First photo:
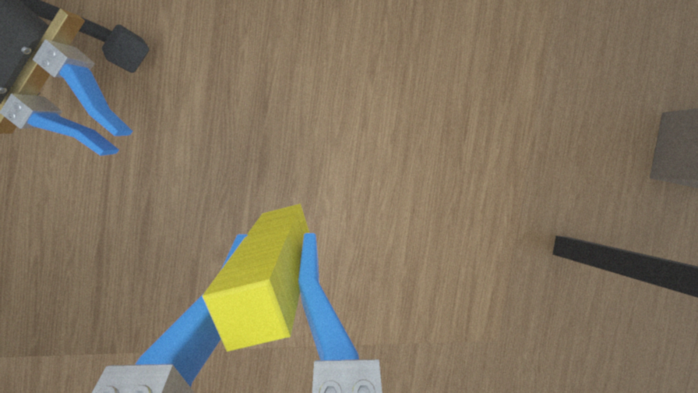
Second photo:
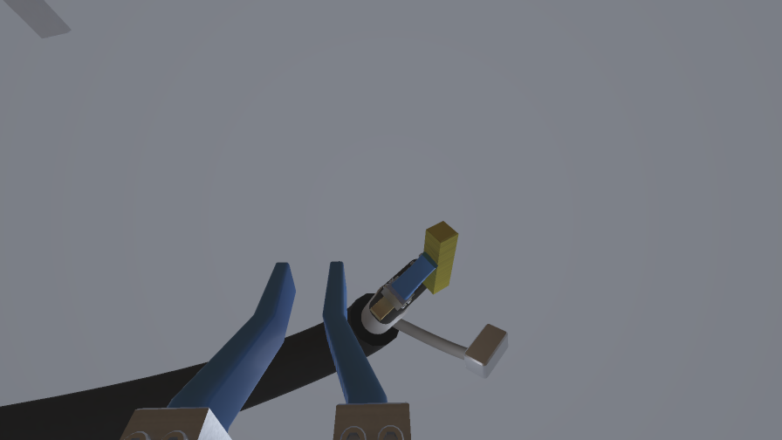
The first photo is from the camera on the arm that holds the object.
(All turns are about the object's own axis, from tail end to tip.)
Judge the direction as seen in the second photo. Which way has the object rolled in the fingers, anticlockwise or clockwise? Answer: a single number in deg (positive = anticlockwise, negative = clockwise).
-14
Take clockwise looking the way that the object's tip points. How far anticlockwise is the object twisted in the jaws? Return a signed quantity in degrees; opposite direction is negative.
+14
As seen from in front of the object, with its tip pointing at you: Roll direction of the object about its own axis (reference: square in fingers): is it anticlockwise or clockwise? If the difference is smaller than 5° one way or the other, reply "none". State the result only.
Clockwise
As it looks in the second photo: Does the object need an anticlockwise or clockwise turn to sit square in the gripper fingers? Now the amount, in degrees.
Anticlockwise, 14°
